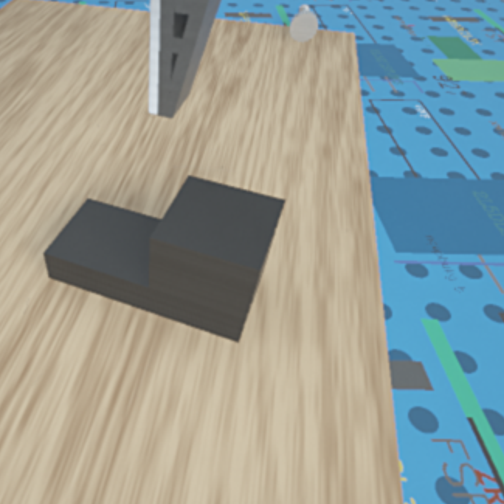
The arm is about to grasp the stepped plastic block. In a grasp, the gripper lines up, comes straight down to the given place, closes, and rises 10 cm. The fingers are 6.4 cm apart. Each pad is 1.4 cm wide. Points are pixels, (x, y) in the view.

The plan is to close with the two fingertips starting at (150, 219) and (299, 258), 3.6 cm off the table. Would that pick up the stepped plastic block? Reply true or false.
true
